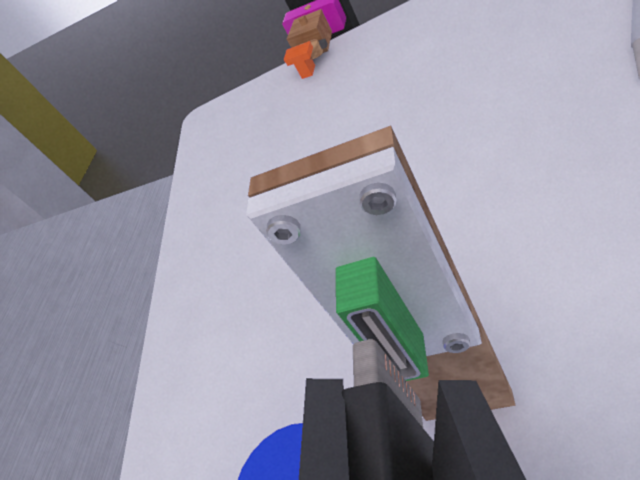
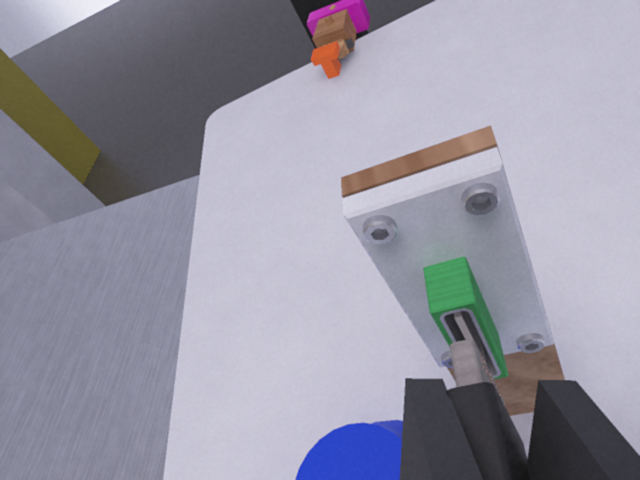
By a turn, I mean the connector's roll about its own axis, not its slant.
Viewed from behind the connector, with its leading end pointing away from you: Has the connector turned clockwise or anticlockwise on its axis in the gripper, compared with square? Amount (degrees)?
Anticlockwise, 26°

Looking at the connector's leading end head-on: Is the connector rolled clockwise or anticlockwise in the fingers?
Clockwise

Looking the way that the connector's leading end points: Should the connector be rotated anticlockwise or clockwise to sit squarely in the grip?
Clockwise
